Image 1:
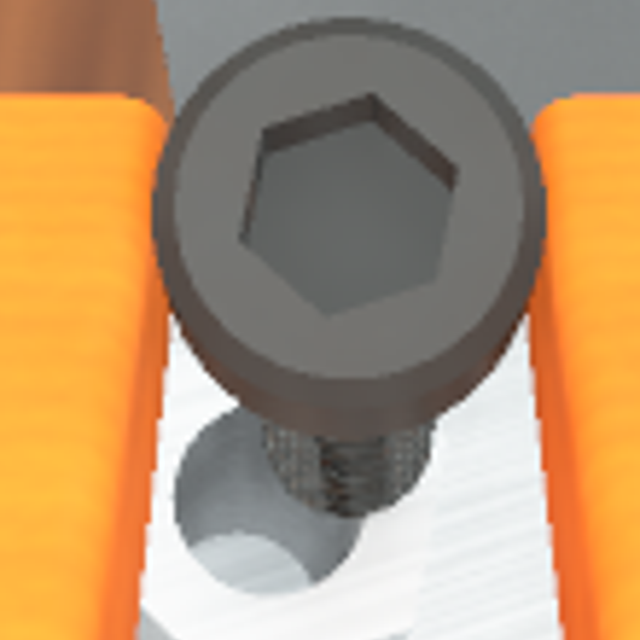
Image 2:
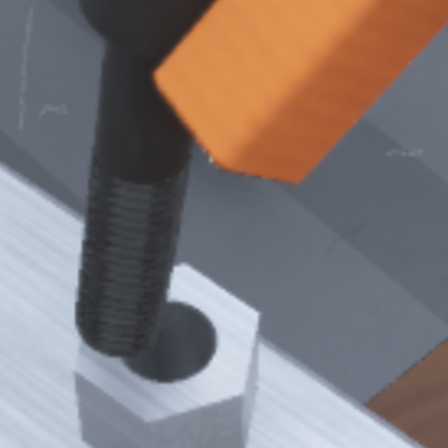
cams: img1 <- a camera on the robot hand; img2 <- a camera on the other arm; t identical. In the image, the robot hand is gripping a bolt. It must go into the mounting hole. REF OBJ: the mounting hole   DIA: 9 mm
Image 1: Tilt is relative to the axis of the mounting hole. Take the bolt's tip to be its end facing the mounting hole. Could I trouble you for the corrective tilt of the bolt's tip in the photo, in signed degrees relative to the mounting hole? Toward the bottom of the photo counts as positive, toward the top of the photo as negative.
+5°
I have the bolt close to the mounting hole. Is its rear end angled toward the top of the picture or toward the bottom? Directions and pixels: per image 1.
Bottom
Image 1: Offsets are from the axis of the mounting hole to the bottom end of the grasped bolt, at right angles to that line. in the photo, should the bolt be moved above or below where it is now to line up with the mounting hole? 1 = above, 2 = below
2
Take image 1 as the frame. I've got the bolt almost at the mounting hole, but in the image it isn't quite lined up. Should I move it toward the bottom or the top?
bottom
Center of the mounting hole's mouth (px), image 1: (270, 497)
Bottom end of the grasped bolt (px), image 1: (349, 433)
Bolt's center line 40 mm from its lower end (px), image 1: (349, 265)
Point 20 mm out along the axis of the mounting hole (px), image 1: (300, 388)
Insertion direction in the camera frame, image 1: [-0.08, 0.44, 0.90]
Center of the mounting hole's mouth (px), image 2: (167, 340)
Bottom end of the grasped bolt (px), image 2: (118, 322)
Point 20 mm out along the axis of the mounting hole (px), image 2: (160, 200)
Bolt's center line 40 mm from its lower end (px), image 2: (160, 18)
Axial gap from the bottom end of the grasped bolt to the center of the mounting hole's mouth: 0.6 mm
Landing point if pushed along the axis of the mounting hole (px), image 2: (118, 326)
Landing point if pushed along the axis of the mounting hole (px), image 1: (347, 436)
